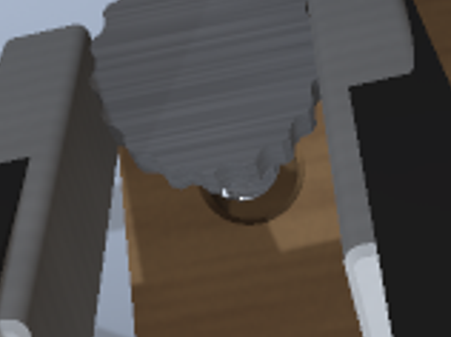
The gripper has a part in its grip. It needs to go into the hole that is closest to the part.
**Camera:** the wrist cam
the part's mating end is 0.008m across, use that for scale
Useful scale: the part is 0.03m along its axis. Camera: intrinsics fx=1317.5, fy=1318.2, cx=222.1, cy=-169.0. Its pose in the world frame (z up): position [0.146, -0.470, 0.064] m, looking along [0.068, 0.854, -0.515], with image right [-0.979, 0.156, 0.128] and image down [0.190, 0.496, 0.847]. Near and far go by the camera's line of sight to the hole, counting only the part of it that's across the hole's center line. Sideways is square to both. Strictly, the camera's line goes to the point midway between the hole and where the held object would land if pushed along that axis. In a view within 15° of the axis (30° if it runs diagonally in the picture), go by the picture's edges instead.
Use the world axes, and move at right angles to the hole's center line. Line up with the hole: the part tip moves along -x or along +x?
-x
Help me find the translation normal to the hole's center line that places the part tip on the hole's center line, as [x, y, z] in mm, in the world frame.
[-0.6, 0.0, 0.3]
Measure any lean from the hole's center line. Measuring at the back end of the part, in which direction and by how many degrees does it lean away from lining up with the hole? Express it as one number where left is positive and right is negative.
-2°
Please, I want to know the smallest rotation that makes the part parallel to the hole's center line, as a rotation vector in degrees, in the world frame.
[0, 0, 3]
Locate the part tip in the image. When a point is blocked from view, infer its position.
(241, 163)
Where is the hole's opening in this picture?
(250, 169)
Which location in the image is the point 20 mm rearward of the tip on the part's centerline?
(219, 97)
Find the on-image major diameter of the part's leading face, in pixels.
76 px
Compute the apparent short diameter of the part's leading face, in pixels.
74 px
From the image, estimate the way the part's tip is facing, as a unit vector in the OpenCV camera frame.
[0.11, 0.50, 0.86]
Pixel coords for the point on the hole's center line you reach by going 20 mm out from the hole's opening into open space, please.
(219, 106)
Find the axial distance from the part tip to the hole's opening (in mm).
1.7 mm
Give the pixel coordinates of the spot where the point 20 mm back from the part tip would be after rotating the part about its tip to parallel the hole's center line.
(209, 99)
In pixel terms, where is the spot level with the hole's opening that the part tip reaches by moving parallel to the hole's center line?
(244, 167)
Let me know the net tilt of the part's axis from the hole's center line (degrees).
3°
